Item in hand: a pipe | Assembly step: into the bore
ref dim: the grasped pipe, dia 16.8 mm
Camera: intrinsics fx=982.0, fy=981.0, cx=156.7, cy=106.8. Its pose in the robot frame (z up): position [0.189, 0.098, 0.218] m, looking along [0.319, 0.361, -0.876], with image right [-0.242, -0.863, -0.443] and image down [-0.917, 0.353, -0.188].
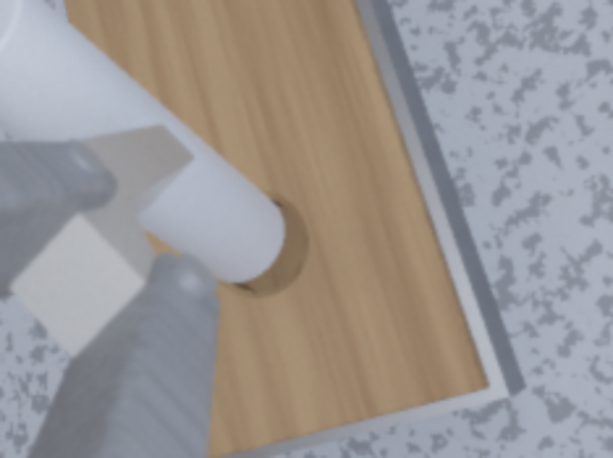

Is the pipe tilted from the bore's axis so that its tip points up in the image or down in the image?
down

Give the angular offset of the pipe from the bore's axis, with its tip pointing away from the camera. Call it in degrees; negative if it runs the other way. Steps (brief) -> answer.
Tip at (241, 237)
50 mm back along its center line: (76, 108)
If it were straight, that would be at (135, 199)
The difference has a component of 95.6 px farther from the camera
At about 6.56 px/mm, that's 95.6 / 6.56 = 14.6 mm
Its tail end leans asin(14.6 / 50) = 17° that way, so its tip points closer to the camera
Answer: -17

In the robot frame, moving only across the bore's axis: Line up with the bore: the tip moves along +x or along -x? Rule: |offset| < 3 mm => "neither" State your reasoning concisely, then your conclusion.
Move down in the image ≈ 0.2 mm, along [-0.81, 0.59, 0.06]
Move farther from the camera ≈ -0.3 mm, along [0.59, 0.80, 0.08]
x: 0.2 × -0.81 + -0.3 × 0.59 = -0.3 mm
Answer: neither

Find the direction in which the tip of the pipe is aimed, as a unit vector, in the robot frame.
[-0.32, -0.04, -0.95]

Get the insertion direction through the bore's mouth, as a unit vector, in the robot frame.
[0.00, 0.10, -1.00]

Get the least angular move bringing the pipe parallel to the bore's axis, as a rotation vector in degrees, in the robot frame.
[7, -19, -2]

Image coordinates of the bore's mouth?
(255, 243)

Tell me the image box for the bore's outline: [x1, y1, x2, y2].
[210, 196, 301, 291]

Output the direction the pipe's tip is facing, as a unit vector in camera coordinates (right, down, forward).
[0.53, 0.46, 0.71]

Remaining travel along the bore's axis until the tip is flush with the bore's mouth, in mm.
8.7 mm

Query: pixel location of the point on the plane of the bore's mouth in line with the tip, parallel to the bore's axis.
(254, 242)
